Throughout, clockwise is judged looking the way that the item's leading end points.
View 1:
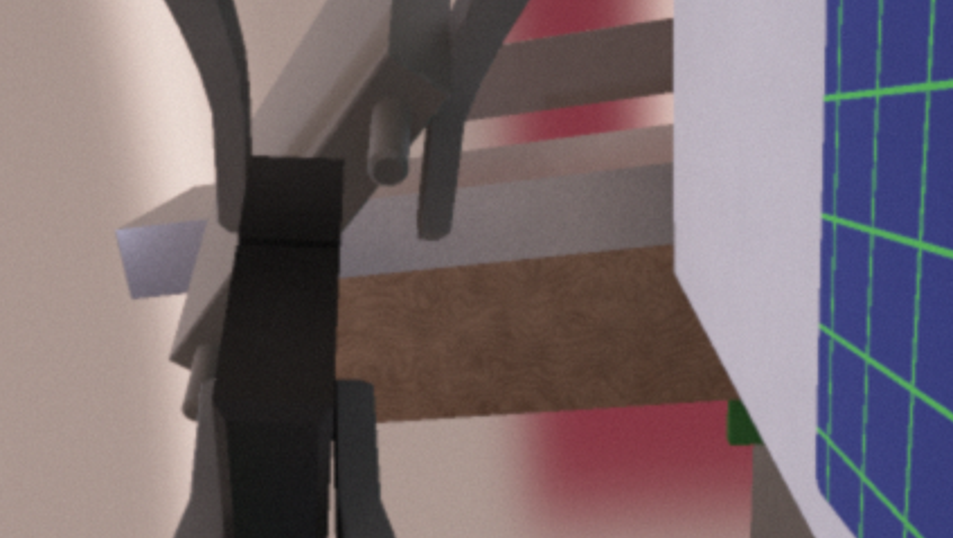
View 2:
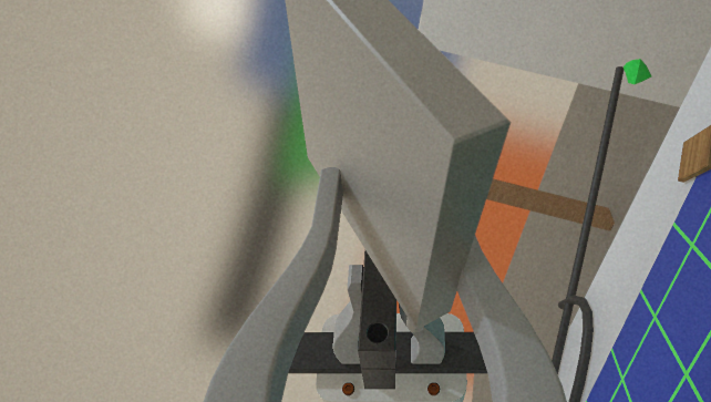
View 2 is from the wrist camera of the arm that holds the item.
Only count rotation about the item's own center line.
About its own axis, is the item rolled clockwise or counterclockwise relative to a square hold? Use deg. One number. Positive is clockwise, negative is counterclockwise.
-31
